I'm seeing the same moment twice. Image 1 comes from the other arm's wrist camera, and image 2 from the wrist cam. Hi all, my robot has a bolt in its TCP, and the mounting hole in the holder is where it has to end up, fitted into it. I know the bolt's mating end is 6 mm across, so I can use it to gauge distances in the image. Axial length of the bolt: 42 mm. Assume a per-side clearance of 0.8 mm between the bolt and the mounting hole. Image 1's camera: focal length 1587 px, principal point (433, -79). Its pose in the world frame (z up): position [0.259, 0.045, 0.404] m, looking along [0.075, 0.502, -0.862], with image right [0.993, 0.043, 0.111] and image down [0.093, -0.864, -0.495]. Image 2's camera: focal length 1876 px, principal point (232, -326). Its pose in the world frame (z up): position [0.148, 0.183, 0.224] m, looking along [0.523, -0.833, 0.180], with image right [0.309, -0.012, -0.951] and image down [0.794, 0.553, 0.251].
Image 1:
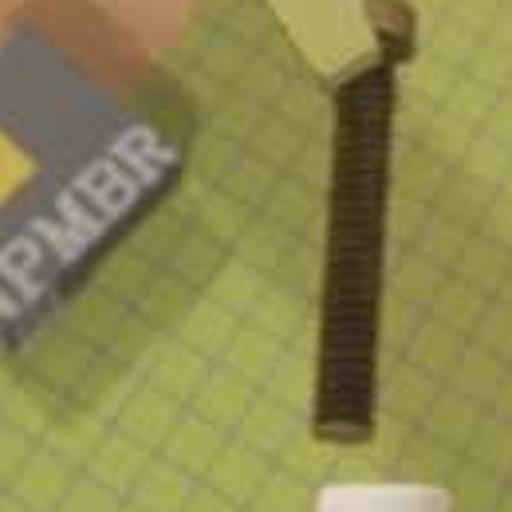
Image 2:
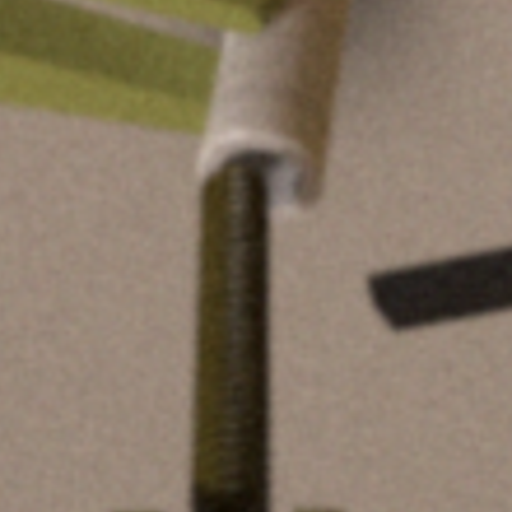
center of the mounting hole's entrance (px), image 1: (383, 489)
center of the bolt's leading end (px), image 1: (342, 438)
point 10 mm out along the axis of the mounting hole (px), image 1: (385, 369)
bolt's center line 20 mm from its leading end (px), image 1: (357, 216)
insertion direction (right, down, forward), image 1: [0.00, 0.92, -0.38]
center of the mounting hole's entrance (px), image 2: (260, 179)
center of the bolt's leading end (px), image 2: (235, 186)
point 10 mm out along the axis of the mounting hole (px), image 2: (243, 270)
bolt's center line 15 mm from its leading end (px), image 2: (232, 337)
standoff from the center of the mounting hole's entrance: 4 mm
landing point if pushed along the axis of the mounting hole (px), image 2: (242, 150)
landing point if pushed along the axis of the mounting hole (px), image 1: (341, 489)
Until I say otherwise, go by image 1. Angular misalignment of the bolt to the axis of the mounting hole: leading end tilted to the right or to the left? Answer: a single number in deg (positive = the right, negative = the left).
-3
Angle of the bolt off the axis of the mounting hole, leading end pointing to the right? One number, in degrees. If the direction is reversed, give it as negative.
-3
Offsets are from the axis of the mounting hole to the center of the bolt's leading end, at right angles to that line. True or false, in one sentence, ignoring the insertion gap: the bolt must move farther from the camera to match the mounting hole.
True, it must move farther from the camera.
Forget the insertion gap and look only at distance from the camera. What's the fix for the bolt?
Move it away from the camera.
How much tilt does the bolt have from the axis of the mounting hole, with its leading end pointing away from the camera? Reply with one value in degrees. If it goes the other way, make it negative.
-8
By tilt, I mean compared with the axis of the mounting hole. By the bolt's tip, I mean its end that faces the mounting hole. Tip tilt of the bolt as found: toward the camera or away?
As found, the tip is tilted 8° toward the camera.
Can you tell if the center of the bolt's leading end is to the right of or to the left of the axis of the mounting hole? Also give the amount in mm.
4 mm left
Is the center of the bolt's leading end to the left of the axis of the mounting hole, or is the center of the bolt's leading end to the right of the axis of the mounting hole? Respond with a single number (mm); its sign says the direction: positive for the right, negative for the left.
-4
